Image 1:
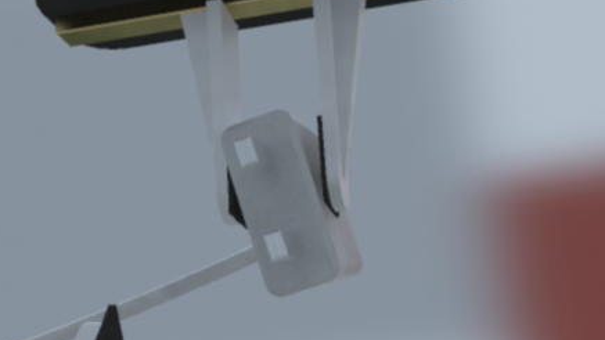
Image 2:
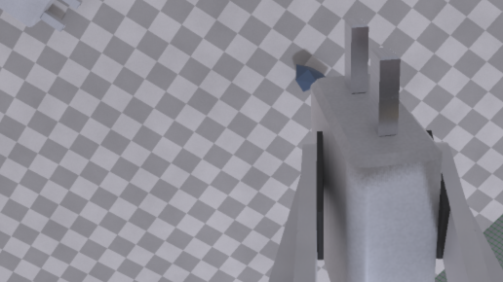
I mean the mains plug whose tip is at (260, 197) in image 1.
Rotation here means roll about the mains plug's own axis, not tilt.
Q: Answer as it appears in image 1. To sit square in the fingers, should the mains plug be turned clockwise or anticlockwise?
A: Clockwise
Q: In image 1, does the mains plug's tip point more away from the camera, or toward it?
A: Toward
